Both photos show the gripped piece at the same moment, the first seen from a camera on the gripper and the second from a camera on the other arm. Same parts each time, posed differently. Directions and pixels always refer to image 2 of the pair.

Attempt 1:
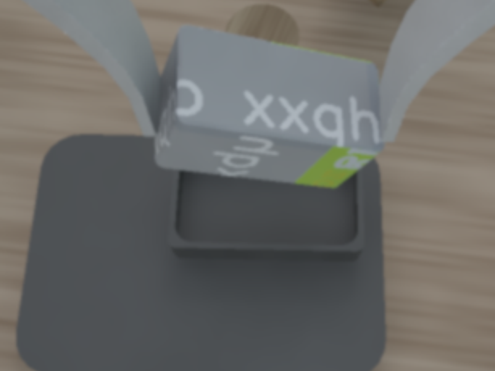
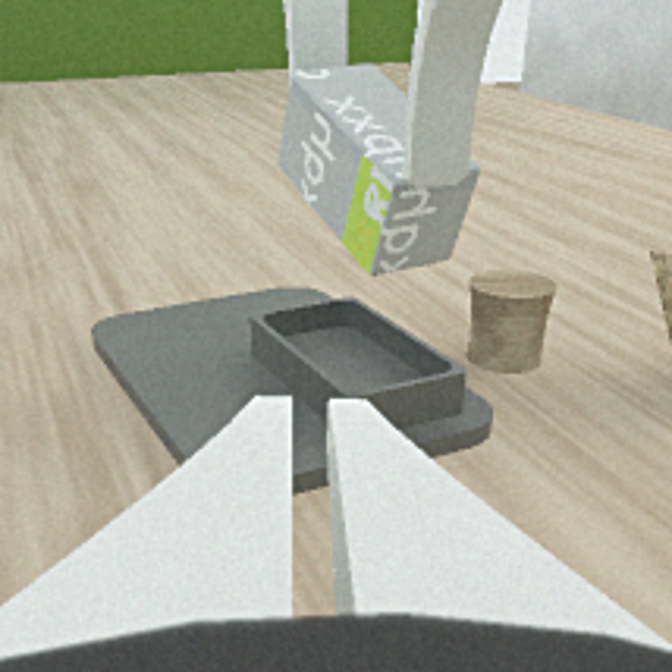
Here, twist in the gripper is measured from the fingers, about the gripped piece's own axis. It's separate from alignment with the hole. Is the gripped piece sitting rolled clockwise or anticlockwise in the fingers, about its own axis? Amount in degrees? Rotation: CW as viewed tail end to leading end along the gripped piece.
3° anticlockwise
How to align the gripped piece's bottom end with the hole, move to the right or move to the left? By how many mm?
1.3 mm left
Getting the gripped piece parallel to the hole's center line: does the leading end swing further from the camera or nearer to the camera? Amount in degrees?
18° nearer
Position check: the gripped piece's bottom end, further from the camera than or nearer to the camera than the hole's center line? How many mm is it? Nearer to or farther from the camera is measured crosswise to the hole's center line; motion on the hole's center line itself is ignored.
5.6 mm further

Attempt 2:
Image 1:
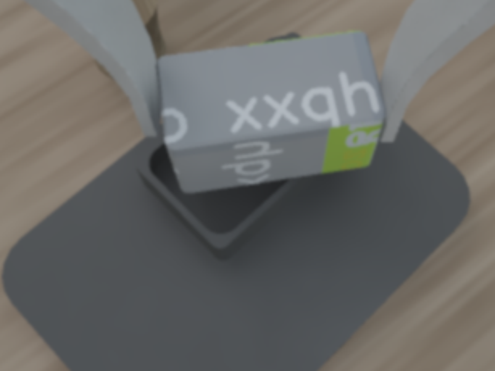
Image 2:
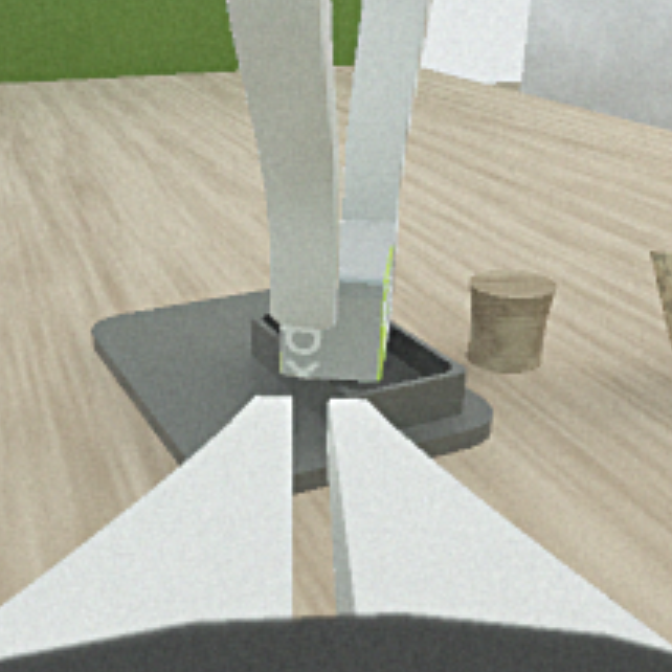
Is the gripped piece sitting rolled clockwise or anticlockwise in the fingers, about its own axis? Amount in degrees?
11° anticlockwise
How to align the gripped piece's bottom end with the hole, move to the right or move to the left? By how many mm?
2.8 mm right
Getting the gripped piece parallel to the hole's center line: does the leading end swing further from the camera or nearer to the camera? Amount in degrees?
0°
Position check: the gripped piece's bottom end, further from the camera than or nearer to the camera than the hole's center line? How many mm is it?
2.4 mm nearer
